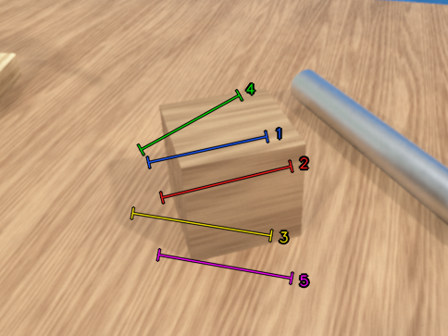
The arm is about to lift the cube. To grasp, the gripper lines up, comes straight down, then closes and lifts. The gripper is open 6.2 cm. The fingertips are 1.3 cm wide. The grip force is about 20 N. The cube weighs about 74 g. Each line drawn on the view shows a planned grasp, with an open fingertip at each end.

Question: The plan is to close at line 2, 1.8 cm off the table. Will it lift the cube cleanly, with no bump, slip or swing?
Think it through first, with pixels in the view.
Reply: Open fingertips: (162, 197) and (291, 166)
Way in: clear.
The fingers overlap it by 3.2 cm from their tips.
Width at the pads: 5.0 cm
Once gripped, the pads press on it head-on.
Weight: about 74 g
Center of mass: (230, 170), 0.2 cm horizontally from the middle of where it's gripped
The pads can hold that.
Answer: Yes.
